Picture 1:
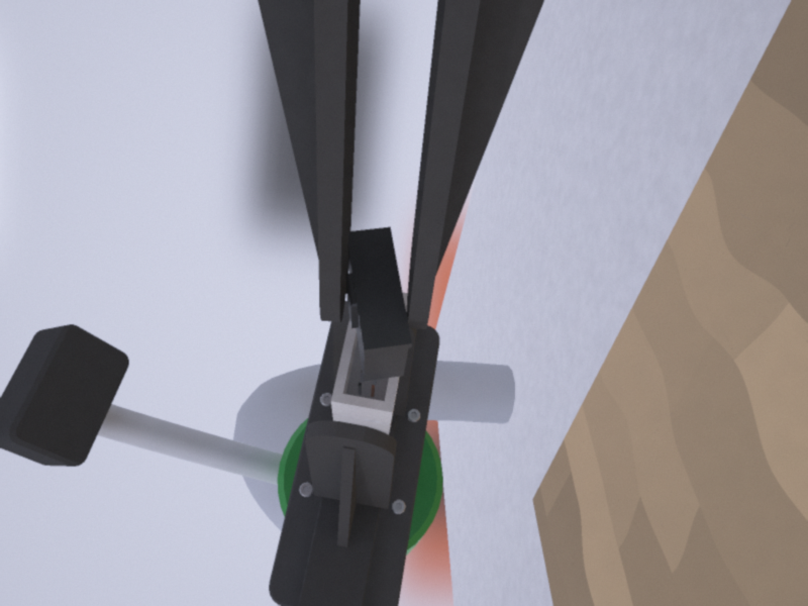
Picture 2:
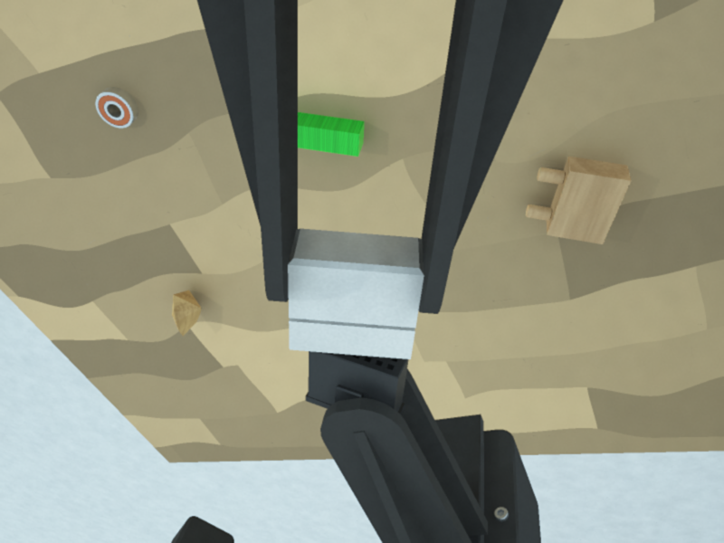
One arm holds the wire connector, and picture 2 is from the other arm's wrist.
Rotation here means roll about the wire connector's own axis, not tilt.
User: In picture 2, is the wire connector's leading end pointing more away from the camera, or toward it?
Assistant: toward

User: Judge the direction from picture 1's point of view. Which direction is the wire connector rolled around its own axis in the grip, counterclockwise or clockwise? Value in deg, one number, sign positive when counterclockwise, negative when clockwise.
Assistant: 12.9
